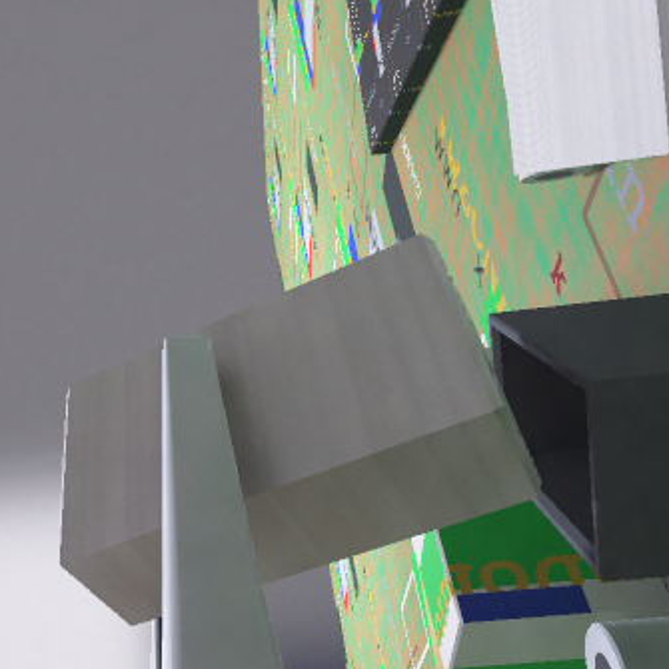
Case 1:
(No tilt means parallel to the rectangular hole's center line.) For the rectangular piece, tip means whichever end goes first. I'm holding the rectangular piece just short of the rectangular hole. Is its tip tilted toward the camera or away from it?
Toward the camera.

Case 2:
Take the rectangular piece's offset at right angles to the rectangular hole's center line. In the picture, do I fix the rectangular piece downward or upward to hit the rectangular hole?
Fix it downward in the picture.

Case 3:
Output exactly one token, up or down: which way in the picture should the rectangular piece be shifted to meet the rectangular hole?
down

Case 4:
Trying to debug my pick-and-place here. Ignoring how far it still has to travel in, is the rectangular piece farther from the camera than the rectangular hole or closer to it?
Closer

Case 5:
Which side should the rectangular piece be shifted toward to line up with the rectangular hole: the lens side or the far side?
the far side

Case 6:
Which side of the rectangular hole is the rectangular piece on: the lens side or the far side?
the lens side

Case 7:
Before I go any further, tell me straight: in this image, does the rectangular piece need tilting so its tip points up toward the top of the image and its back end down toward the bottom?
No

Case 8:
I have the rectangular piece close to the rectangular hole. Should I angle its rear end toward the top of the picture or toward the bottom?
Top

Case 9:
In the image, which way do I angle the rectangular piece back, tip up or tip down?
Tip down
